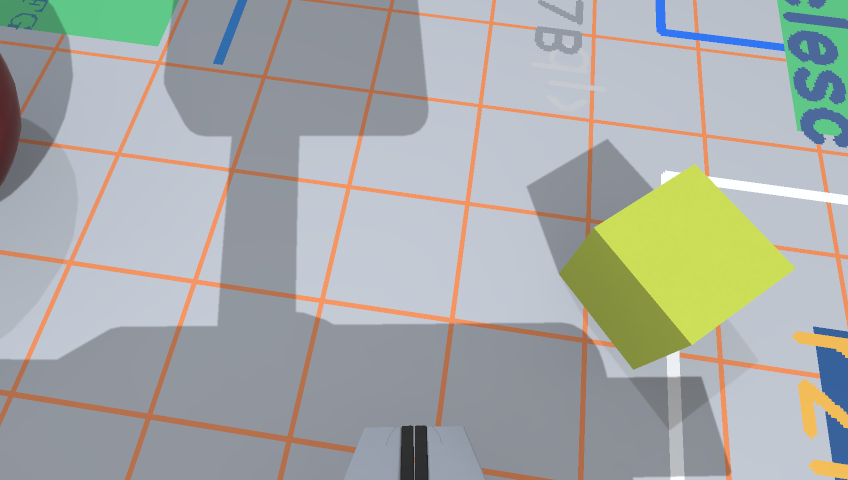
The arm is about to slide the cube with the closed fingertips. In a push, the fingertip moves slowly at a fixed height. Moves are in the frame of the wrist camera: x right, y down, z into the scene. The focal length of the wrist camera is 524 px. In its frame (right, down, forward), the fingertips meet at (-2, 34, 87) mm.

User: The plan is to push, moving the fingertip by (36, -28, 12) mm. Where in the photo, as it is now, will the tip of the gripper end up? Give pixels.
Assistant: (603, 270)

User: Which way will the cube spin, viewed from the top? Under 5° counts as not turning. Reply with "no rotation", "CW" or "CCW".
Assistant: CW
